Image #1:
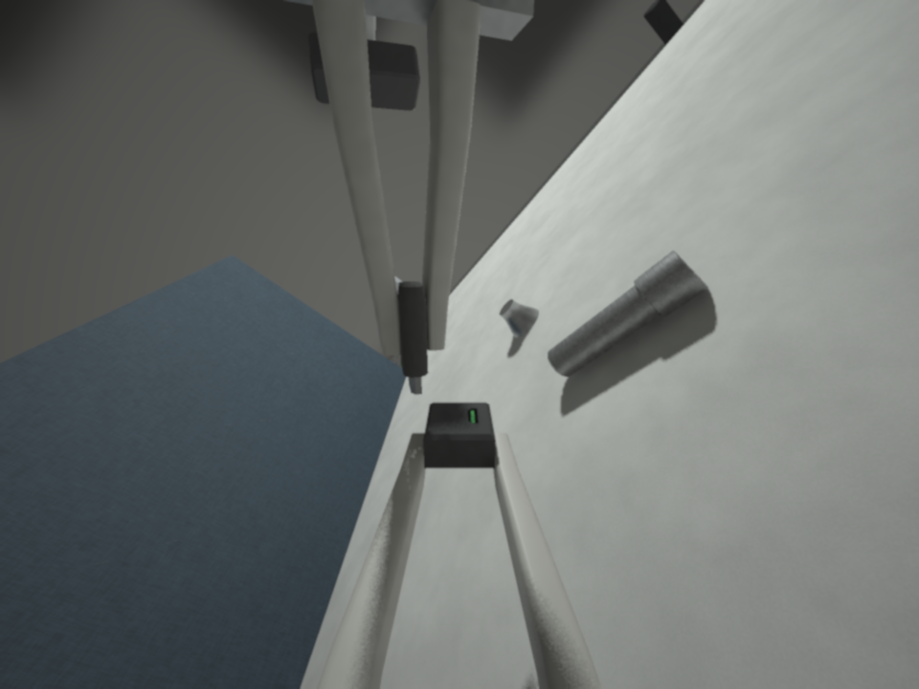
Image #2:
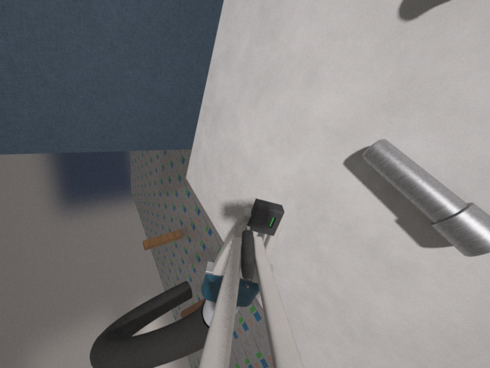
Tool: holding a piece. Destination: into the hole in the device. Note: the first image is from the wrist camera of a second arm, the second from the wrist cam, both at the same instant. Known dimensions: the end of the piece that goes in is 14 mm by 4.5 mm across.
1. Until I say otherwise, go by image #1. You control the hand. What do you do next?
Twist the piece 13° clockwise, as seen from its rear end. Move the piece 26 mm right and 5 mm to the far side. Then push it straight in.
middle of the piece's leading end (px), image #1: [414, 388]
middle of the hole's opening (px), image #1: [472, 415]
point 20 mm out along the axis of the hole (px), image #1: [473, 376]
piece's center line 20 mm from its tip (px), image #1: [413, 344]
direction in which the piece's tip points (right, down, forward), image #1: [0.00, 0.95, 0.30]
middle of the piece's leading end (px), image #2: [247, 231]
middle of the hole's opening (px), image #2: [271, 222]
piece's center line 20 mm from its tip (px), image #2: [247, 246]
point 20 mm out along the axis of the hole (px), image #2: [274, 235]
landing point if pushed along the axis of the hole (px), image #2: [246, 221]
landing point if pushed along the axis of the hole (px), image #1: [416, 422]
